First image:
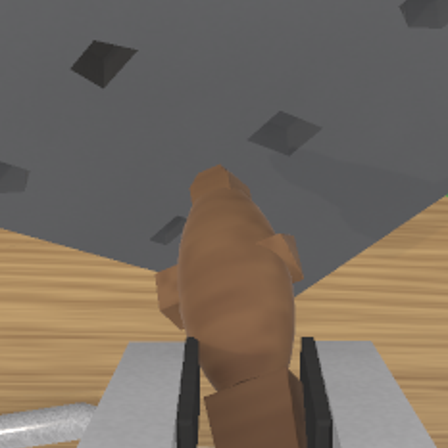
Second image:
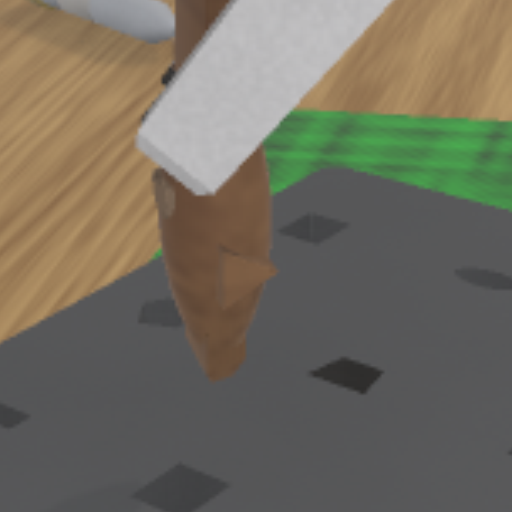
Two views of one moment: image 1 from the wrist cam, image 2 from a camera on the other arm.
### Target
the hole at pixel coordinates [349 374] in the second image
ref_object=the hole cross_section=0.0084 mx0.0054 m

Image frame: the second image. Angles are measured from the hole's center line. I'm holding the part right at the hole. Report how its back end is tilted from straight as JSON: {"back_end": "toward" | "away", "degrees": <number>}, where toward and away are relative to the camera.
{"back_end": "toward", "degrees": 5}

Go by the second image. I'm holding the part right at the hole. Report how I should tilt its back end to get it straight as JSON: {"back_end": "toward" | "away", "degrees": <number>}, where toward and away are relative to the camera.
{"back_end": "away", "degrees": 5}

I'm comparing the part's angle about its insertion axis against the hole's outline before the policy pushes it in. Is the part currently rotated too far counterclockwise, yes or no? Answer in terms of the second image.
No.

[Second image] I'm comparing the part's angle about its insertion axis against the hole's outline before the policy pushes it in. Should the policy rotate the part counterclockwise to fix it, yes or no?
Yes.

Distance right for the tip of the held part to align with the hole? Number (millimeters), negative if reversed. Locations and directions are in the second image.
14.6

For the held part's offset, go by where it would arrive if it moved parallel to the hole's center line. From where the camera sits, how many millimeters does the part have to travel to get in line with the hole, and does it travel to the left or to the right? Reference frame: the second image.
14.6 mm, to the right

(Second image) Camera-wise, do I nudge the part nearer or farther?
farther

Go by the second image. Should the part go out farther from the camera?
Yes

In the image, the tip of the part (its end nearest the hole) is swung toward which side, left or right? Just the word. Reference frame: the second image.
left
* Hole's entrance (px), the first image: [101, 62]
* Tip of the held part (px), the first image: [213, 174]
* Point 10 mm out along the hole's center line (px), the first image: [101, 127]
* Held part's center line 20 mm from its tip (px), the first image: [236, 301]
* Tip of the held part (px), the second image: [216, 369]
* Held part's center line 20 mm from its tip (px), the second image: [214, 201]
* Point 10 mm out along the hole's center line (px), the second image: [344, 296]
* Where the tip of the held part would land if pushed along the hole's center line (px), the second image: [224, 436]
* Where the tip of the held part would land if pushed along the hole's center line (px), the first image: [209, 122]

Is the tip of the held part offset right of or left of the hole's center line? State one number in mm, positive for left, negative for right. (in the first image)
-13.4

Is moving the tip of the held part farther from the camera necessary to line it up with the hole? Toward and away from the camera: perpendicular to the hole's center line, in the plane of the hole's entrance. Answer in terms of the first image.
No

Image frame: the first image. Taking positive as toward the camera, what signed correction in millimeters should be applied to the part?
+12.7 mm
